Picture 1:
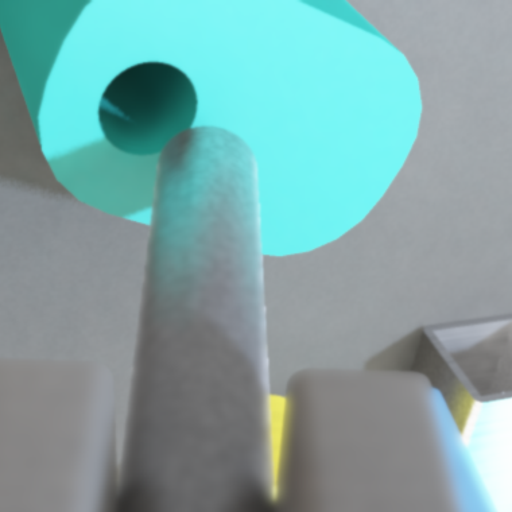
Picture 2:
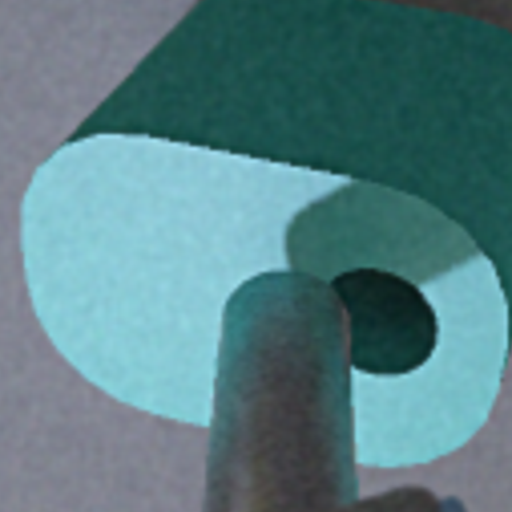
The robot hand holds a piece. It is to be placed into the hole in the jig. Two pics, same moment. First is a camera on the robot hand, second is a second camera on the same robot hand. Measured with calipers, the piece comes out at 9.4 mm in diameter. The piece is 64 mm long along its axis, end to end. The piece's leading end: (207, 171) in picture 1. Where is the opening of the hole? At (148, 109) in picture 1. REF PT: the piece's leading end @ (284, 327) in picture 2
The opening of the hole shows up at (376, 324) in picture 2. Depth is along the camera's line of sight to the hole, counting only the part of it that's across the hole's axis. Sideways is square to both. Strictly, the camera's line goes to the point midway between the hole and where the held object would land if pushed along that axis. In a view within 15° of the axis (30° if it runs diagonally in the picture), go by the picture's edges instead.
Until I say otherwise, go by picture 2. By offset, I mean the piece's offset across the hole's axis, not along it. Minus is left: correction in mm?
6.0 mm

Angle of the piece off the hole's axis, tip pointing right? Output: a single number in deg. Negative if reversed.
-14.4

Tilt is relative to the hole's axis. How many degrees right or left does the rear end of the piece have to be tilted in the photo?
14.4° left.

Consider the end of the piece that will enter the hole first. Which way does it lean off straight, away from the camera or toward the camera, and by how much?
Away from the camera, 11.4°

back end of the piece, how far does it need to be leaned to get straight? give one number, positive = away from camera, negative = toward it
+11.4°
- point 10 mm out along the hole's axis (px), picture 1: (177, 163)
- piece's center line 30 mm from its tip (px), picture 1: (199, 385)
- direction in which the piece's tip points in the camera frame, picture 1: [0.02, -0.62, 0.79]
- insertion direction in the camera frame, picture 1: [-0.30, -0.63, 0.72]
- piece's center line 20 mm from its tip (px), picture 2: (280, 497)
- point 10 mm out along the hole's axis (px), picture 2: (339, 403)
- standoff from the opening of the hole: 5.4 mm
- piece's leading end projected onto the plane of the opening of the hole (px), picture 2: (306, 287)
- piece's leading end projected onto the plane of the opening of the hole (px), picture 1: (190, 143)

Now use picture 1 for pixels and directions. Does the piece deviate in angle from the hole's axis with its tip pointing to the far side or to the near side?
far side

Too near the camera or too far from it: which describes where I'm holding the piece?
Too far from it.

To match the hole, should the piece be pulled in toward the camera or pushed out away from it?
Pulled in
